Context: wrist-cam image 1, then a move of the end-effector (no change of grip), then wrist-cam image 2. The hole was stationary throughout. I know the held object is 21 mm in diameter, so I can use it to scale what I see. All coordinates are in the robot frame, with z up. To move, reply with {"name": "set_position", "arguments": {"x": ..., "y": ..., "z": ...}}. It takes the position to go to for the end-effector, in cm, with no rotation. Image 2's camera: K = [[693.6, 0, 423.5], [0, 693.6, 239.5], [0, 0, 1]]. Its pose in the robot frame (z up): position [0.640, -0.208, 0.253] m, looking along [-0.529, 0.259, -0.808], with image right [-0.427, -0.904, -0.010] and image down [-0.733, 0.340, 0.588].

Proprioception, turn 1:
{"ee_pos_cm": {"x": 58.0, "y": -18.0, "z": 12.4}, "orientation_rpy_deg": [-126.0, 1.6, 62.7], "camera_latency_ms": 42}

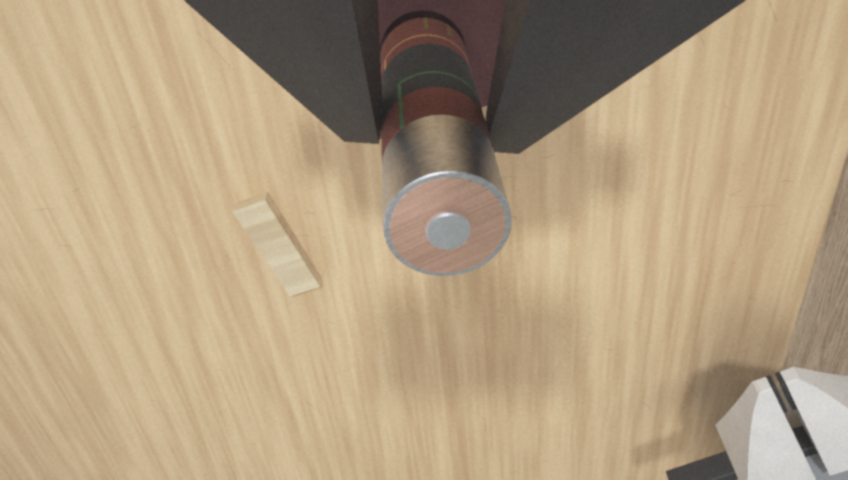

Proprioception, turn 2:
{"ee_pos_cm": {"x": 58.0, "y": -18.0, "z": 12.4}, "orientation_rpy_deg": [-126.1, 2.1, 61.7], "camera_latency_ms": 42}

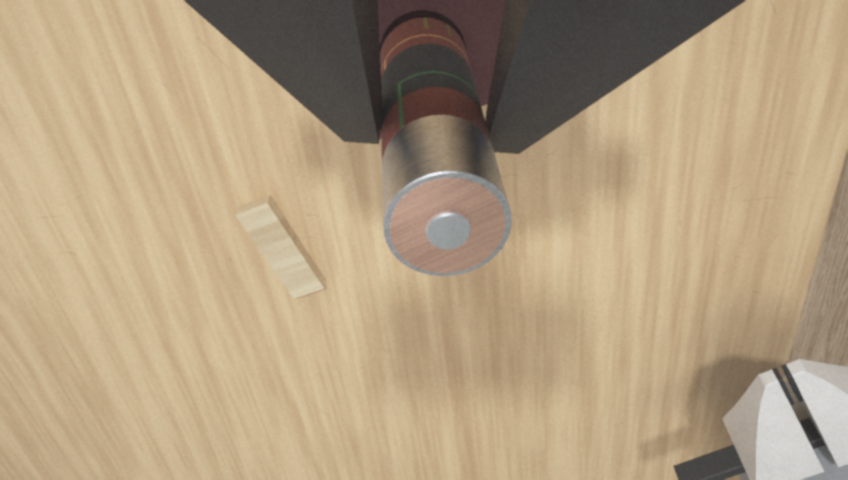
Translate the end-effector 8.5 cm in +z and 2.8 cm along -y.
{"name": "set_position", "arguments": {"x": 58.0, "y": -20.8, "z": 20.9}}
